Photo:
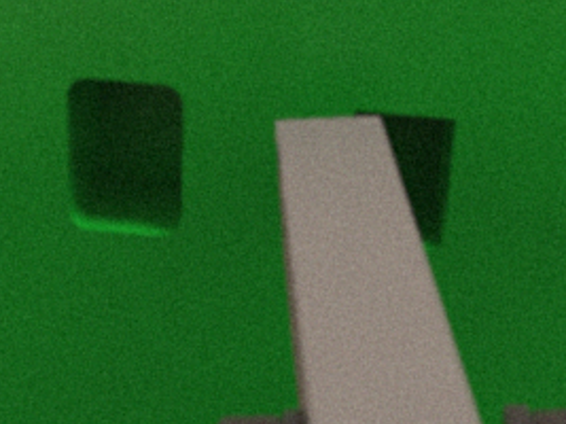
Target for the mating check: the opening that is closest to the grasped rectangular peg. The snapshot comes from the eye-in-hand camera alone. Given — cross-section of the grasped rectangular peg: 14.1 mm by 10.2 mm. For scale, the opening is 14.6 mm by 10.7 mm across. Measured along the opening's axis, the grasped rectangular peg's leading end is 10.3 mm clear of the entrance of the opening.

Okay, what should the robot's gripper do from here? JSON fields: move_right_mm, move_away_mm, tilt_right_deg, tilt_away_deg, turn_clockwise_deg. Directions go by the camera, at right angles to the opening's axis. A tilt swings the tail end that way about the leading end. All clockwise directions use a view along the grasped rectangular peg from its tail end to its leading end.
{"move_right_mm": 7.1, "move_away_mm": 2.3, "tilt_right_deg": -5, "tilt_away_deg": 0, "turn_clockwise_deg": 6}
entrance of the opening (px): (399, 181)
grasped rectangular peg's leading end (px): (330, 187)
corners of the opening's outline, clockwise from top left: (354, 110), (456, 119), (442, 250), (345, 242)
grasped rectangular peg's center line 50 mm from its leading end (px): (373, 402)
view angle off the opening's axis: 18°
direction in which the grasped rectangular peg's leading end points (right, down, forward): [-0.11, -0.48, 0.87]
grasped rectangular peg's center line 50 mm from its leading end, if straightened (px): (307, 403)
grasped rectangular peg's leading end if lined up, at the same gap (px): (400, 213)
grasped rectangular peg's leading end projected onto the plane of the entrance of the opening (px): (333, 157)
